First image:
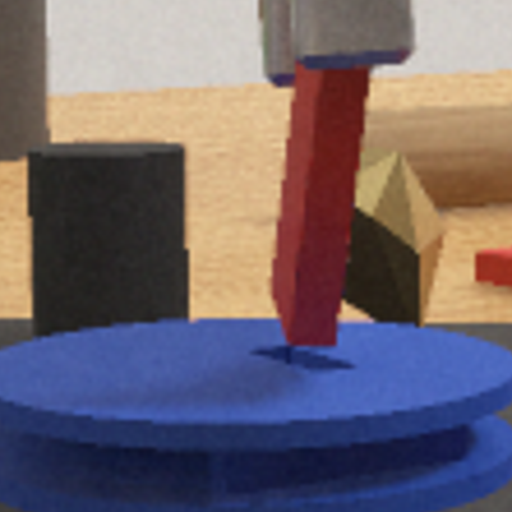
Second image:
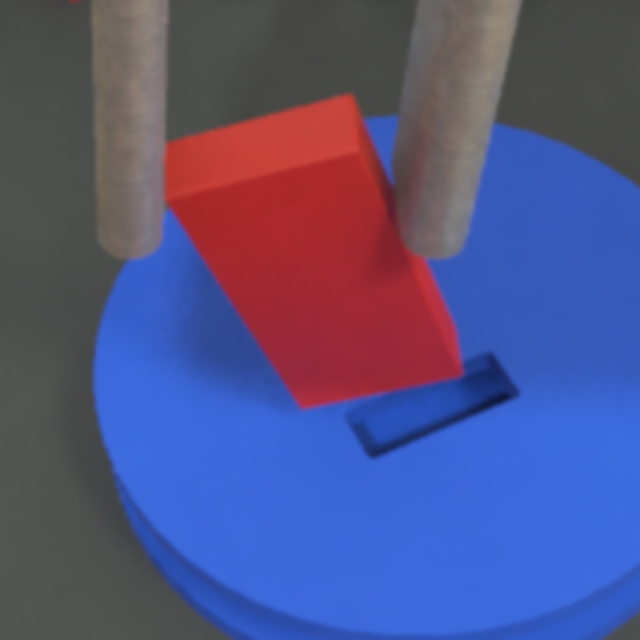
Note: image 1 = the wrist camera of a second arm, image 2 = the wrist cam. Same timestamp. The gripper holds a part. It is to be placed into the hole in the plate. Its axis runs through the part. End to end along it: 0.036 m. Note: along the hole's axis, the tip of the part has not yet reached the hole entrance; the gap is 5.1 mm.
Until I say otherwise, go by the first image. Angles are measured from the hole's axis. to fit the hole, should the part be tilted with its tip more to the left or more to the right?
right

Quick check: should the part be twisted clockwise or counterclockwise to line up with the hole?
counterclockwise

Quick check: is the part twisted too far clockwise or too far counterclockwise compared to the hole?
clockwise

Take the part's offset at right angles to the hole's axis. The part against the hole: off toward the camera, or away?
toward the camera

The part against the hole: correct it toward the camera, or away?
away

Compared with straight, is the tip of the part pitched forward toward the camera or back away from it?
The tip is pitched back away from the camera.

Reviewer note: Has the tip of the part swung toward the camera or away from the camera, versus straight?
The tip has swung 13° away from the camera.

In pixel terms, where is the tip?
[301, 320]

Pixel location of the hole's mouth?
[302, 358]

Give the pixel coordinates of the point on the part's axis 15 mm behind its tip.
[317, 190]

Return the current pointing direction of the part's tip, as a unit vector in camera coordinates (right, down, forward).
[-0.11, 0.92, 0.37]

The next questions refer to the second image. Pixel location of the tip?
[378, 369]

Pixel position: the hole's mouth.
[431, 404]

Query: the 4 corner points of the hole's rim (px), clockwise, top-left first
[341, 413], [490, 349], [522, 395], [370, 460]

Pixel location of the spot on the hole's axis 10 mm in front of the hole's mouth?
[432, 340]

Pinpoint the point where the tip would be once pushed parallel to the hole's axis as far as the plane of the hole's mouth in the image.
[379, 401]

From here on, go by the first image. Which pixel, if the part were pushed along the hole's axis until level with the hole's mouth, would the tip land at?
[302, 366]

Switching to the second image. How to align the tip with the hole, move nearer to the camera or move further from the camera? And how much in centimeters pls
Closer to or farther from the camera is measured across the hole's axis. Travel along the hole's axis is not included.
0.0 cm
